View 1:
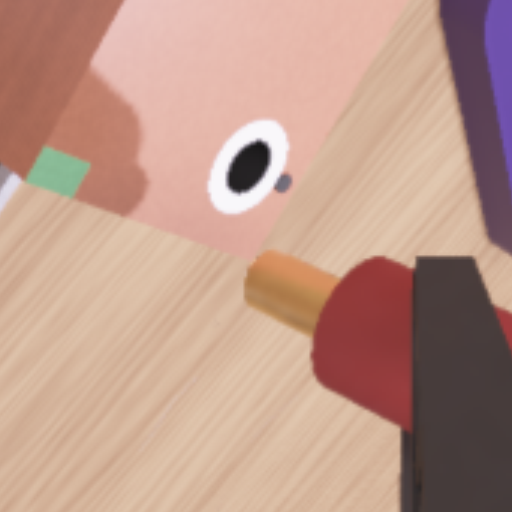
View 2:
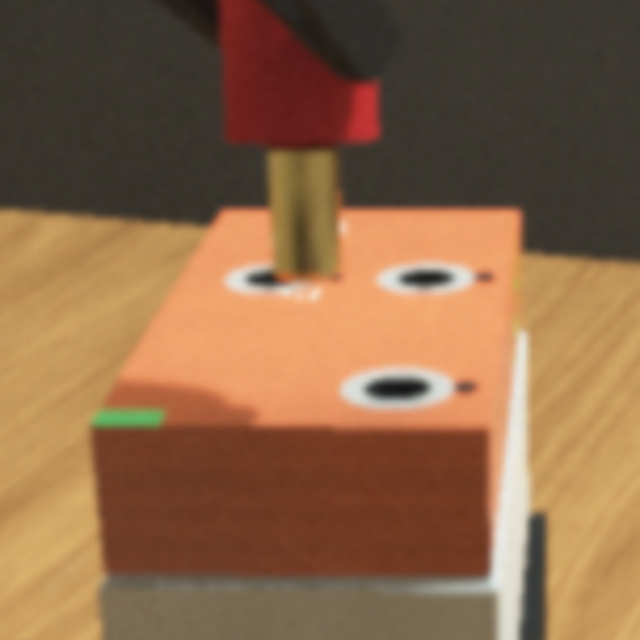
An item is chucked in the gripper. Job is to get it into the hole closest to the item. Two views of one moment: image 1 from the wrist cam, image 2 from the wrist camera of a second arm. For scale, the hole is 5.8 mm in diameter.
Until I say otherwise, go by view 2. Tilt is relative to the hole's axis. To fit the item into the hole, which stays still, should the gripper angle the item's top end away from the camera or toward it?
Angle the top end 10 degrees toward the camera.
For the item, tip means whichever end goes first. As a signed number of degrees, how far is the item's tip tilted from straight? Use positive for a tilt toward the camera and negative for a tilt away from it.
+10°
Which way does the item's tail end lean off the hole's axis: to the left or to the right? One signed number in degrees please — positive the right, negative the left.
1
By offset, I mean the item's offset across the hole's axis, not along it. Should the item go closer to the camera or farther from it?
Farther
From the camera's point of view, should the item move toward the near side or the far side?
Toward the far side.
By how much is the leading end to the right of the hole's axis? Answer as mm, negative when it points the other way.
-7
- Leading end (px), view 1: [258, 275]
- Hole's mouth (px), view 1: [248, 167]
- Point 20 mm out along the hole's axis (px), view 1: [403, 277]
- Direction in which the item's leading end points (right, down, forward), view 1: [-0.75, -0.40, 0.53]
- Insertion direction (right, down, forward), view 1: [-0.67, -0.55, 0.50]
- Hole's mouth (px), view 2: [397, 388]
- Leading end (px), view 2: [307, 280]
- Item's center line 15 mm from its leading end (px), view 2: [300, 85]
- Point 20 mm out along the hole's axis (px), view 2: [389, 152]
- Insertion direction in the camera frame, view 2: [0.01, 0.93, 0.36]
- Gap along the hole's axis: 11 mm
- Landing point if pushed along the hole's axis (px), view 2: [314, 416]
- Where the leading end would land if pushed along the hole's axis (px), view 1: [174, 211]
